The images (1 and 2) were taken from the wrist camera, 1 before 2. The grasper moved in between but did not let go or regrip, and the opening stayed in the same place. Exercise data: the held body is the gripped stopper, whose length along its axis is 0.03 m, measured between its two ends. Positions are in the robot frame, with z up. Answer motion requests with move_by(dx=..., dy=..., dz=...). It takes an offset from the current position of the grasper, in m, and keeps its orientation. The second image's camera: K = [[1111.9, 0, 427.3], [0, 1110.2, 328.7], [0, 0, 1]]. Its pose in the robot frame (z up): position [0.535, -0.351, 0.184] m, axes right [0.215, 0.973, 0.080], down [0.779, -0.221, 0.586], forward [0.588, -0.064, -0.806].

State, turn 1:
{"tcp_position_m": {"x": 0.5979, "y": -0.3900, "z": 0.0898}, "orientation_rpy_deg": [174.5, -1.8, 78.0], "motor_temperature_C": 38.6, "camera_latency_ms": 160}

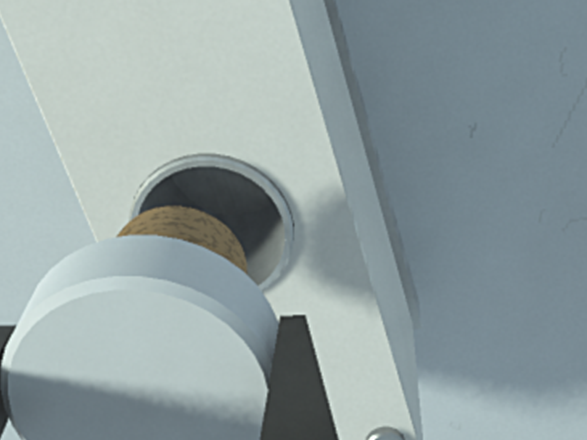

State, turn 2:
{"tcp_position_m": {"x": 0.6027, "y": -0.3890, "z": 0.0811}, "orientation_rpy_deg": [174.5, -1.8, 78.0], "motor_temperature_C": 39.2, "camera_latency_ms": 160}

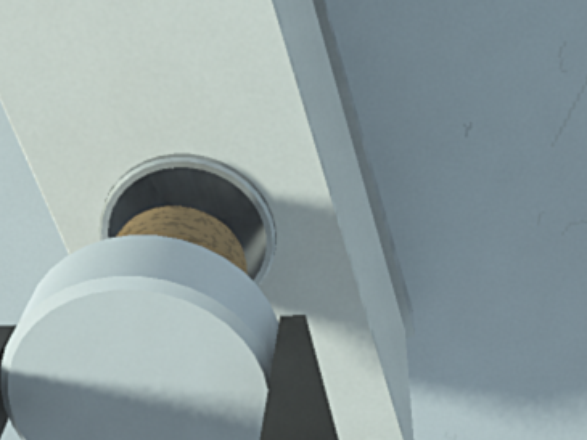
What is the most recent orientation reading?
[174.5, -1.8, 78.0]
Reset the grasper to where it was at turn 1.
move_by(dx=-0.0048, dy=-0.0010, dz=0.0087)
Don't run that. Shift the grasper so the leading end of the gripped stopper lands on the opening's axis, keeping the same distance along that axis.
move_by(dx=0.0002, dy=0.0000, dz=0.0000)
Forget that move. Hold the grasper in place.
move_by(dx=0.0000, dy=0.0000, dz=0.0000)
